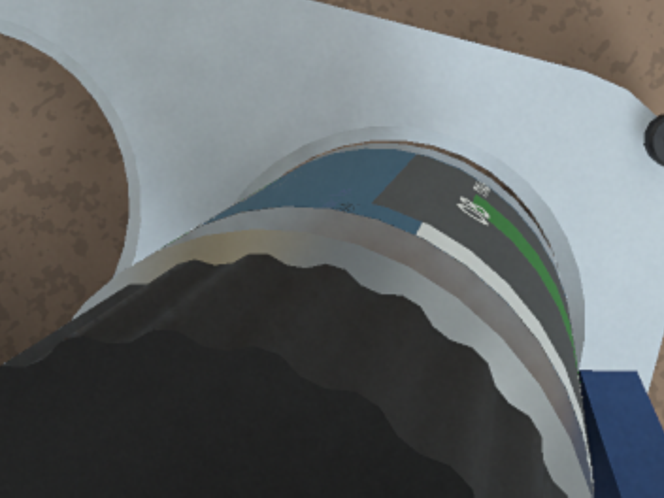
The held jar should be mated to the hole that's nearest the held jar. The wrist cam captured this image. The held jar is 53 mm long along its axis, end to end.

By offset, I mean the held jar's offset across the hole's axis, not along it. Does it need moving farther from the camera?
Yes.

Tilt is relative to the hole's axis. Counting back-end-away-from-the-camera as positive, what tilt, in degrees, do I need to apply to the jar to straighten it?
2 degrees

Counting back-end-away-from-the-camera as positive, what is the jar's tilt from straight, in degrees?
-2 degrees

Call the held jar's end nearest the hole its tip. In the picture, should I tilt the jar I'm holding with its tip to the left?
Yes

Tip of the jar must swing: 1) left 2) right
1

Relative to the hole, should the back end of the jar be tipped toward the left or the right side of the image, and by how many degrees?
Toward the right side, 13 degrees
